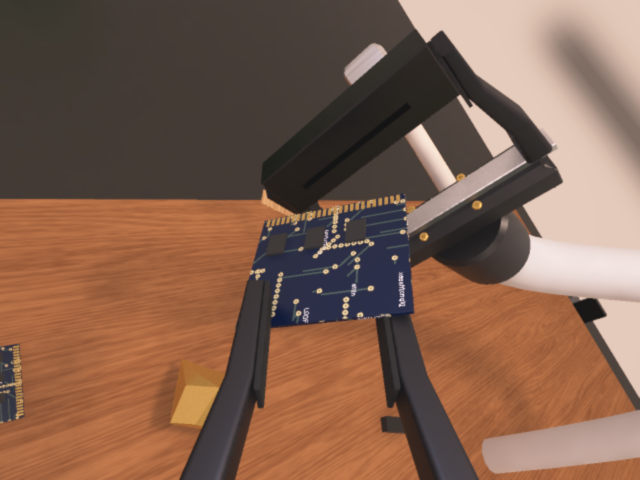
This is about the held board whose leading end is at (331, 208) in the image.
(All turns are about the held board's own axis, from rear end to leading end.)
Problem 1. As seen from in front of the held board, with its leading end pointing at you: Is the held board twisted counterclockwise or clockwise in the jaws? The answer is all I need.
clockwise

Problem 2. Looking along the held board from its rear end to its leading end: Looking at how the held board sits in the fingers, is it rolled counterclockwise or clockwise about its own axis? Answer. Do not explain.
counterclockwise

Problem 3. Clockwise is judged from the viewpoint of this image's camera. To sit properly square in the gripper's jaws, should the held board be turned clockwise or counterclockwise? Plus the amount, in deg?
clockwise, 21°

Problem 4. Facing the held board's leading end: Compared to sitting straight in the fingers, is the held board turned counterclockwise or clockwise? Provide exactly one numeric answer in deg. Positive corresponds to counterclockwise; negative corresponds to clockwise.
-21
